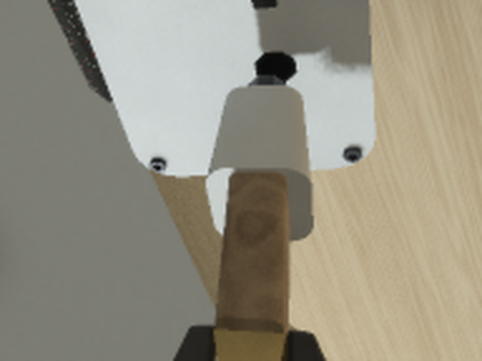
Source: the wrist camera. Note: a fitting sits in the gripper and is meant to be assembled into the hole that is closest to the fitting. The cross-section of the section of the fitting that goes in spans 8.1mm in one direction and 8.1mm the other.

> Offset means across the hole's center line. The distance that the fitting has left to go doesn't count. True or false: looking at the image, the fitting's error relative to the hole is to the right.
False

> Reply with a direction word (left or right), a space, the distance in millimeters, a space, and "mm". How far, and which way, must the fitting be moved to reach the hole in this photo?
right 1.6 mm

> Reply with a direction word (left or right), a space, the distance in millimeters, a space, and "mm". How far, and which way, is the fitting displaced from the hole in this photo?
left 1.6 mm

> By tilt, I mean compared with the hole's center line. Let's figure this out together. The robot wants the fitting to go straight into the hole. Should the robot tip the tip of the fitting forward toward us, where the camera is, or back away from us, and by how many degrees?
Back away from us, 3 degrees.
